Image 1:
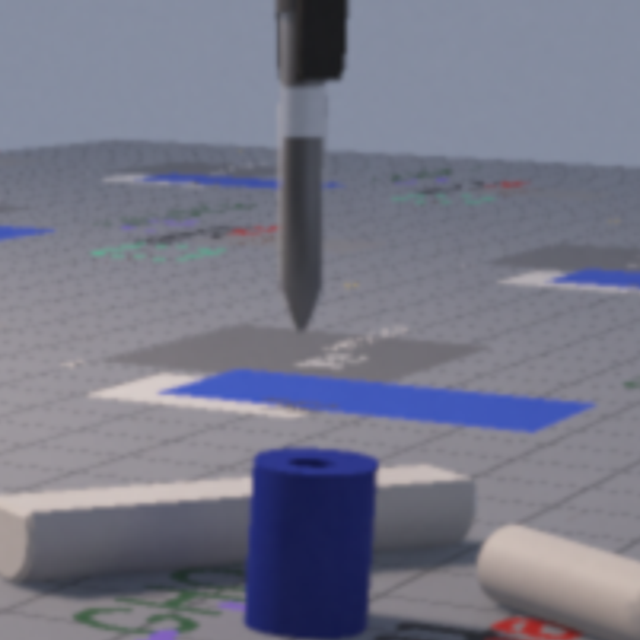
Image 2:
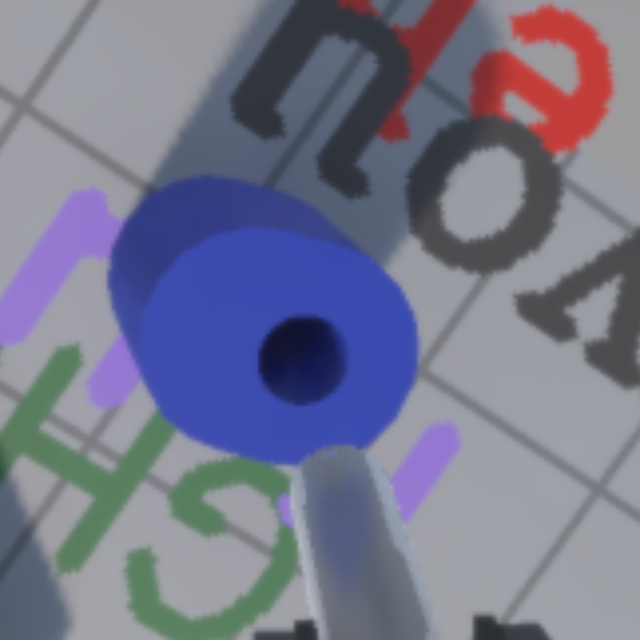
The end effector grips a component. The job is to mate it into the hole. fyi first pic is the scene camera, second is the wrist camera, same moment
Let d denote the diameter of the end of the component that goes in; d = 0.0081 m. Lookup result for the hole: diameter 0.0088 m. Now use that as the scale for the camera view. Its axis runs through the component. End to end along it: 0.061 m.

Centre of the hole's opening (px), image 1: (312, 463)
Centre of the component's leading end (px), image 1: (301, 333)
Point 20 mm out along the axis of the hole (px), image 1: (318, 350)
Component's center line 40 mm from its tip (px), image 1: (302, 102)
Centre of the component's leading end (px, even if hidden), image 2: (332, 462)
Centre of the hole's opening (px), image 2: (303, 360)
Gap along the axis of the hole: 22.7 mm
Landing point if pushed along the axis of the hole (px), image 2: (282, 389)
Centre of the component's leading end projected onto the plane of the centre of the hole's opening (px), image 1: (294, 460)
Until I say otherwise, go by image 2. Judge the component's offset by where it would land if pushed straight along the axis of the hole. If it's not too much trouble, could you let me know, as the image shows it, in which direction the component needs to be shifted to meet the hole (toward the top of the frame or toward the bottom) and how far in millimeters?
Toward the top of the frame, 2.8 mm
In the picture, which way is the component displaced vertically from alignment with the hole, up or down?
Down
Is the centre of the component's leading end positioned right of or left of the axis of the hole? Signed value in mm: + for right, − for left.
-2.1
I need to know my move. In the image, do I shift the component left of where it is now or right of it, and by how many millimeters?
Right of it, 2.1 mm
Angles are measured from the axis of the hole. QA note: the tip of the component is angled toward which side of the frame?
Right
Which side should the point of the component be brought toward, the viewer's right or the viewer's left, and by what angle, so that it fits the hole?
The viewer's left, 7°
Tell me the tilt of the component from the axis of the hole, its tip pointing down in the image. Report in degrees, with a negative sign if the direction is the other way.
-1
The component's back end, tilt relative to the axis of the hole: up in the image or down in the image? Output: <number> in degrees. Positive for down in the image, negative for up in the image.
1
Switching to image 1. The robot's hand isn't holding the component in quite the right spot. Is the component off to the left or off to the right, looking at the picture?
It's off to the left.
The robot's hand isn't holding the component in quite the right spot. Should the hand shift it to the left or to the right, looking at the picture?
It should shift it to the right.
